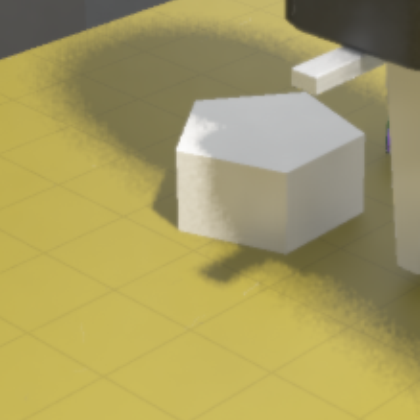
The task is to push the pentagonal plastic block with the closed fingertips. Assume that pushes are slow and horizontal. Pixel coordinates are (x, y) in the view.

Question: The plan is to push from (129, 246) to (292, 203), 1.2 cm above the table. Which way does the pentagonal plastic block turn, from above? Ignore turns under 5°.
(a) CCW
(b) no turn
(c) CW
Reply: a
